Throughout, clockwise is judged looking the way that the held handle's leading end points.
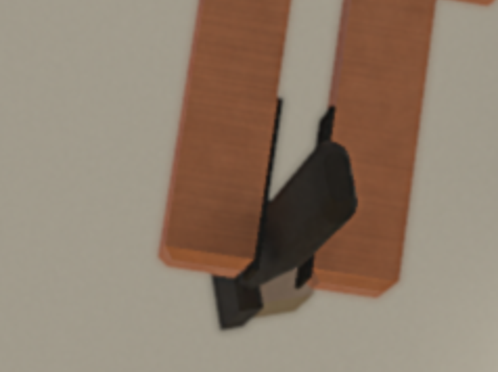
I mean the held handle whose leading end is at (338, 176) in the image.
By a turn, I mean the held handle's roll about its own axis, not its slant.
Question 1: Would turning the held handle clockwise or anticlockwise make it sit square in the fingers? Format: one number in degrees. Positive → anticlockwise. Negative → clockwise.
18
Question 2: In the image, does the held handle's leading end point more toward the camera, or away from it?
toward
